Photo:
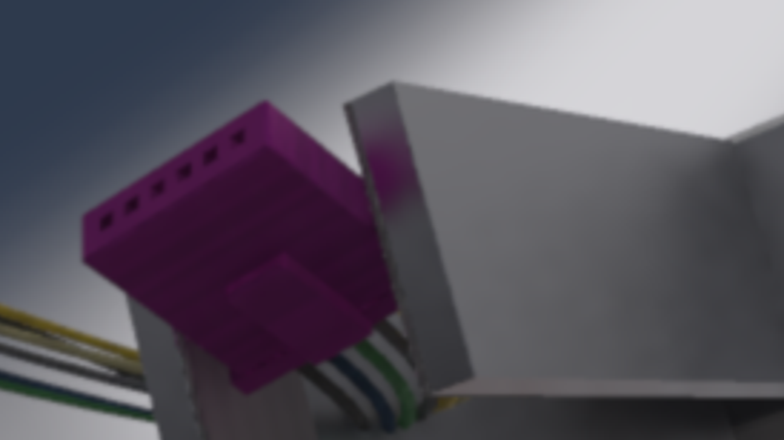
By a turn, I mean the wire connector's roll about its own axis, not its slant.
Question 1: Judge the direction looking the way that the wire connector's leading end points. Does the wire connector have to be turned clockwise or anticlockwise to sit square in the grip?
anticlockwise

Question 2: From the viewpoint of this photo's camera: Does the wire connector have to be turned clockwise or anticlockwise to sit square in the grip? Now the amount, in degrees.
9.2° clockwise

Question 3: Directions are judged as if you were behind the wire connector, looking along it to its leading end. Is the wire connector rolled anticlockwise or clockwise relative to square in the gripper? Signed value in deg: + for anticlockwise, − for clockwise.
-9.2

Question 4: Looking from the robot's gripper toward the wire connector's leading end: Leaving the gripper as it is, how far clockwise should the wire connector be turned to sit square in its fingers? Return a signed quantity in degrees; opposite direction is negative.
-9.2
